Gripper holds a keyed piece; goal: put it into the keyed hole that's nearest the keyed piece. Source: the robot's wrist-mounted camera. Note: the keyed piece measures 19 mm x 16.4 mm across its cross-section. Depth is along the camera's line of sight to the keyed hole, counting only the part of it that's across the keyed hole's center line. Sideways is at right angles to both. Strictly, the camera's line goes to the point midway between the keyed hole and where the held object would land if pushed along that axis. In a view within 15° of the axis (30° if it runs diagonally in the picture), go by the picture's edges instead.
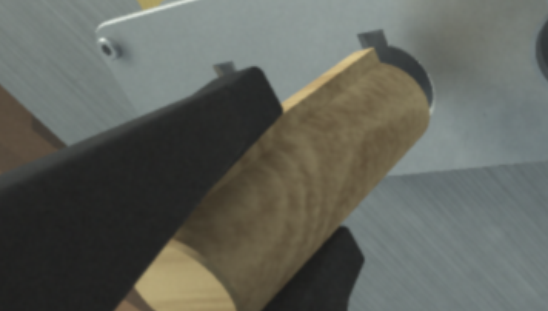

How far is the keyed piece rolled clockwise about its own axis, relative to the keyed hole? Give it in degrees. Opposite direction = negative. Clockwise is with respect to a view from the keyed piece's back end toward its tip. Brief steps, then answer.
Across its tip, its midline runs from (370, 58) to (409, 145)
Matched to the keyed hole, that would run from (371, 58) to (408, 145)
So it's rolled about 2° anticlockwise
Answer: -2
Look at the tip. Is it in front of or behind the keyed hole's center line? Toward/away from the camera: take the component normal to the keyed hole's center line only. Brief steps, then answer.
Tip at (390, 103), keyed hole at (392, 87)
Gap along the axis ≈ 9.0 mm
Pushed straight in, it lands at (413, 83)
Its miss has a component of 18.1 px toward the viewer
Scale that way ≈ 3.97 px/mm
Offset = 18.1 / 3.97 = 4.6 mm
Answer: in front
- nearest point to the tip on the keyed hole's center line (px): (369, 108)
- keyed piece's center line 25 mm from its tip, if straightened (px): (310, 176)
